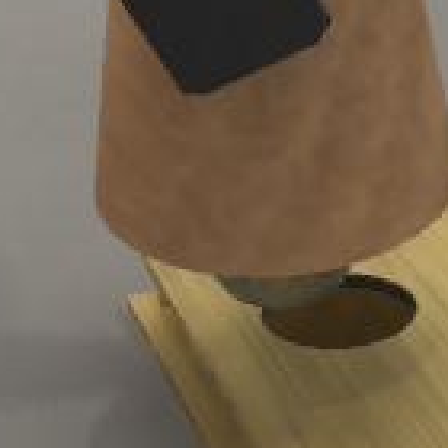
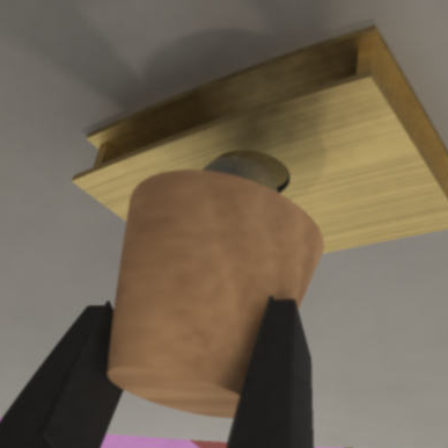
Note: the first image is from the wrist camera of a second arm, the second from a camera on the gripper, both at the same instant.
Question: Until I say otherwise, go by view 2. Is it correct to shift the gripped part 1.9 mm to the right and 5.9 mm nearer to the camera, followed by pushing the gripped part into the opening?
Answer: No. That move goes the wrong way. Swing the gripped part's rear end 5.7° to the right and 2.3° nearer to the camera, pivoting on its tip. Shift the gripped part 1.9 mm to the right and 5.9 mm further from the camera. Then slide it straight in.
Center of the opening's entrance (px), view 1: (339, 310)
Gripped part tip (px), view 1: (282, 272)
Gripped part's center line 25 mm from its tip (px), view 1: (269, 79)
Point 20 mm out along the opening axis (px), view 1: (330, 151)
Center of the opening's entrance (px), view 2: (250, 175)
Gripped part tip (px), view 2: (241, 176)
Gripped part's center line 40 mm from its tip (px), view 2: (191, 354)
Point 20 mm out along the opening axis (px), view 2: (236, 253)
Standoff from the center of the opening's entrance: 5.0 mm
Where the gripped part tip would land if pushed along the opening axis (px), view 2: (244, 158)
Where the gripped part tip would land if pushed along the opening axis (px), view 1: (285, 310)

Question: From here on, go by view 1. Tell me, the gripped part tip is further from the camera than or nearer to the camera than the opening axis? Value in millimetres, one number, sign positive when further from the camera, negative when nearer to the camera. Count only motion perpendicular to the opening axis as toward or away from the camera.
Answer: 0.7
